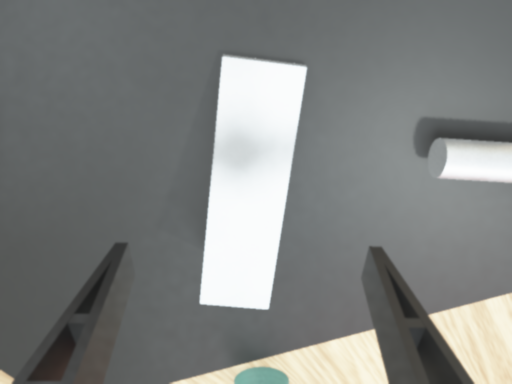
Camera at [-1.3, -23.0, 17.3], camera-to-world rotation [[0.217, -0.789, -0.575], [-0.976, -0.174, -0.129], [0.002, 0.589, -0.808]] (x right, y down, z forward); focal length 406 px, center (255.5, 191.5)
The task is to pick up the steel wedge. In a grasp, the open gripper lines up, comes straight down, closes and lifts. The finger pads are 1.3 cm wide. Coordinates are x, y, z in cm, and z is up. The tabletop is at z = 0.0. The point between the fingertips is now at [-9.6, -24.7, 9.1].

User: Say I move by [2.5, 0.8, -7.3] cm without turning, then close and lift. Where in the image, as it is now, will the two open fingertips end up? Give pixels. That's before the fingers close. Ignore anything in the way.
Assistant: [159, 78] and [329, 81]

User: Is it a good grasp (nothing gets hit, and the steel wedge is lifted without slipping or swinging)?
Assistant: No

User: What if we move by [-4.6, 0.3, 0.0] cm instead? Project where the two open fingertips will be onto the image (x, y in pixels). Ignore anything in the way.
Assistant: [116, 349] and [307, 351]

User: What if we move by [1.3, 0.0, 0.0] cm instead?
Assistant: [134, 225] and [382, 229]

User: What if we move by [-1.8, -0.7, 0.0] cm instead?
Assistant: [153, 302] and [365, 305]

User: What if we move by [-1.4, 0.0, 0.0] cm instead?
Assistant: [130, 291] and [347, 294]

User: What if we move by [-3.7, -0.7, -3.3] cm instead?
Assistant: [164, 266] and [328, 268]

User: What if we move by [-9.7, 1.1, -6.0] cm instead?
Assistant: [130, 301] and [254, 302]

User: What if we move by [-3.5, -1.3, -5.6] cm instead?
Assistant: [188, 227] and [336, 229]
